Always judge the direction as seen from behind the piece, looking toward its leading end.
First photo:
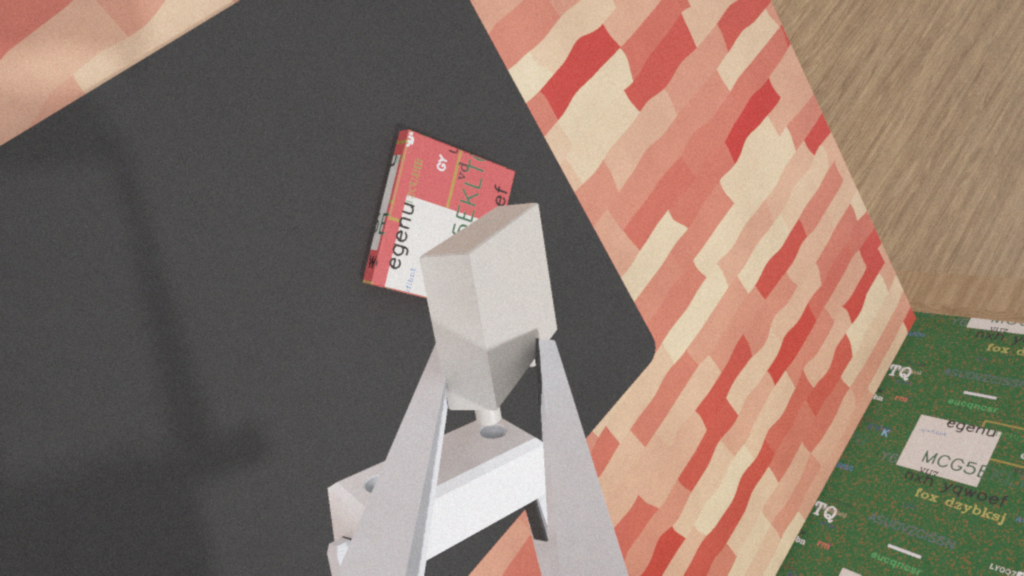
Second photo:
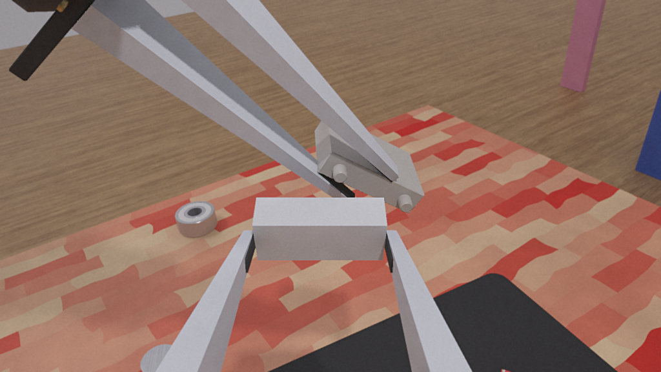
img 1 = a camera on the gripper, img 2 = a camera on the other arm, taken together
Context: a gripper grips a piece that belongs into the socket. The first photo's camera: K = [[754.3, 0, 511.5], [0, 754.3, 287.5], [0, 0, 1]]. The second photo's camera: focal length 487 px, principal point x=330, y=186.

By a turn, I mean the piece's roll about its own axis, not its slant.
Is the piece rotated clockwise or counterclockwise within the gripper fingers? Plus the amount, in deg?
19 deg clockwise
